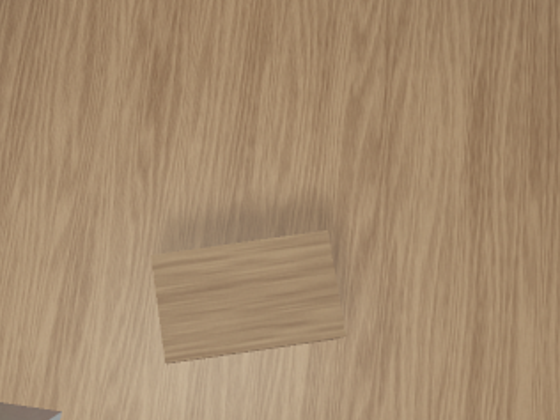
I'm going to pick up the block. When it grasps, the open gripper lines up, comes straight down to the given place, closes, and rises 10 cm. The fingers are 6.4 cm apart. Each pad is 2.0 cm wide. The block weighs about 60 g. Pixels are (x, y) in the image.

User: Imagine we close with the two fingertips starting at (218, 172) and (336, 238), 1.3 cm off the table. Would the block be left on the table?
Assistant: Yes
